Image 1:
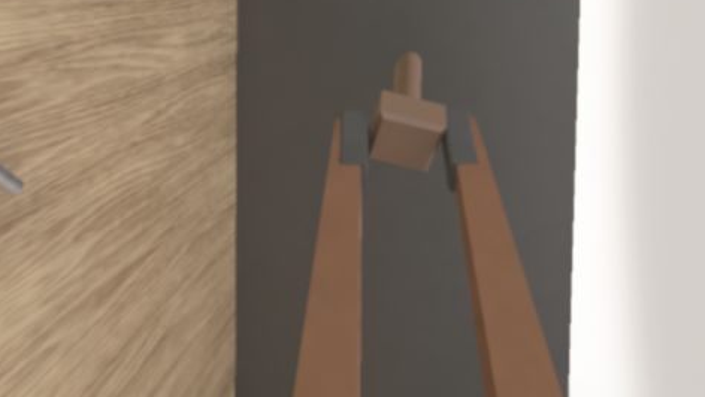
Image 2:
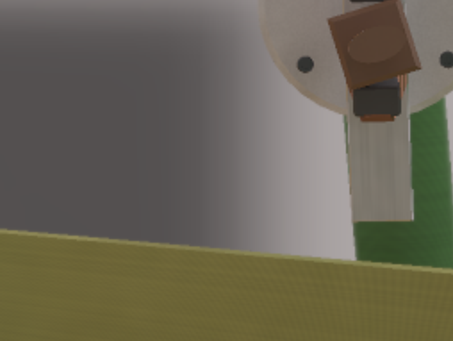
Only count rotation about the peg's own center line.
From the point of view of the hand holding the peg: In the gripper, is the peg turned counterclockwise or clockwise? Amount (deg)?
clockwise, 15 degrees
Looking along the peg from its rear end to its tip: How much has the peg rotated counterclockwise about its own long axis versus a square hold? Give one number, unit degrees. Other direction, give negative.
-15
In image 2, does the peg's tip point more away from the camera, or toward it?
toward
